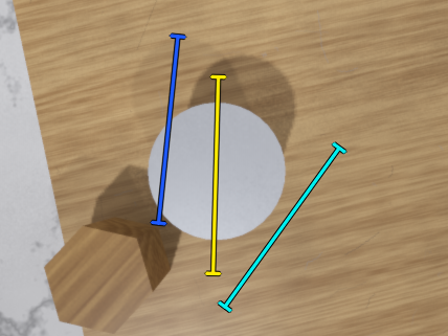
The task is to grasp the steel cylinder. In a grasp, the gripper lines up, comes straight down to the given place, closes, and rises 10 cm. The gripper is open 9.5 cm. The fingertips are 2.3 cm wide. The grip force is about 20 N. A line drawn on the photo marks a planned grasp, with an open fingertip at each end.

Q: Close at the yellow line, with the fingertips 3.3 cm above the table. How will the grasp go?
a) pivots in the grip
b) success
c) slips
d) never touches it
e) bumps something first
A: b
